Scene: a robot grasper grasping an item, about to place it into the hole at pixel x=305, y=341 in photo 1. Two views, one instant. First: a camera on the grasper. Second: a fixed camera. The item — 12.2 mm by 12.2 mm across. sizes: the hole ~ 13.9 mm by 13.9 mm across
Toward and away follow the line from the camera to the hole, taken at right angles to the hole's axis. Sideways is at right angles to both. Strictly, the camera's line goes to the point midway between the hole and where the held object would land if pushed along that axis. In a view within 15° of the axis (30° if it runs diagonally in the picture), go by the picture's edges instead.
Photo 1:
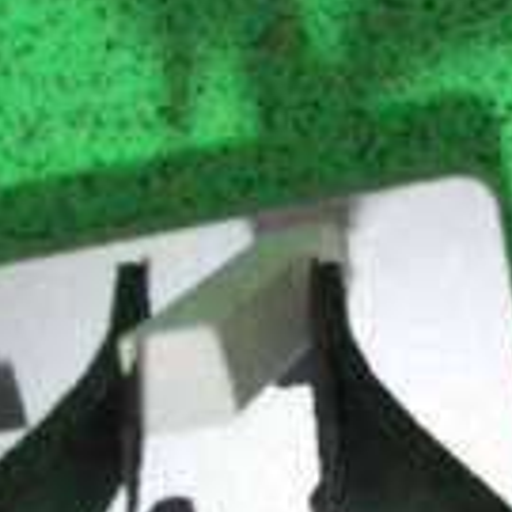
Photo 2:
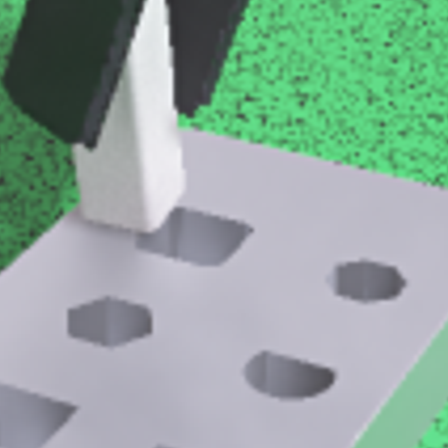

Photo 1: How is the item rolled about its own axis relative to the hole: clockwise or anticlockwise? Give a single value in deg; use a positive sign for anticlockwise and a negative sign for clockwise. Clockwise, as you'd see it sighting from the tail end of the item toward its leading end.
3
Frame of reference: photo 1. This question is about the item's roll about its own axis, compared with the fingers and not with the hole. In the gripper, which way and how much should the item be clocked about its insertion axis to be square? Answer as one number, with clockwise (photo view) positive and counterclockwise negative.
16°
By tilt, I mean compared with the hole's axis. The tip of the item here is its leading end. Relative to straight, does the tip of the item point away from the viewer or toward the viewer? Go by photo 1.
toward
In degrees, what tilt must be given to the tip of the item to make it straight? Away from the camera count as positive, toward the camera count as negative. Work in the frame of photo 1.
+6°
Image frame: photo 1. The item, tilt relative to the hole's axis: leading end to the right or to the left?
right
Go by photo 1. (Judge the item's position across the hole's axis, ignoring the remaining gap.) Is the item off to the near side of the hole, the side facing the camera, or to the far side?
near
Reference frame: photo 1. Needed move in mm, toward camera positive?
-10.7 mm
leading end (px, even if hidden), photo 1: [306, 266]
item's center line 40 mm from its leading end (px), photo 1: [205, 356]
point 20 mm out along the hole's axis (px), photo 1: [289, 384]
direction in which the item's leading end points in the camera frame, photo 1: [0.34, -0.31, 0.89]
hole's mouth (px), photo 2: [194, 236]
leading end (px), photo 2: [133, 203]
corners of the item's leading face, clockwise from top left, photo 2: [115, 173], [183, 188], [152, 234], [83, 218]
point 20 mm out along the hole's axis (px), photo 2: [195, 111]
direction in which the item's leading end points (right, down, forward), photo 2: [0.12, 0.79, 0.60]
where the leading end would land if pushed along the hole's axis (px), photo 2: [133, 210]
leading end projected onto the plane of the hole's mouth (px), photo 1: [307, 264]
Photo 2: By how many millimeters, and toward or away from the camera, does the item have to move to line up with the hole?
7.4 mm toward the camera.
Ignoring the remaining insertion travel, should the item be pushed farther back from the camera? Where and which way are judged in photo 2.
No.
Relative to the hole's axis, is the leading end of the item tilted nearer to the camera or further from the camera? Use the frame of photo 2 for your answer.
further
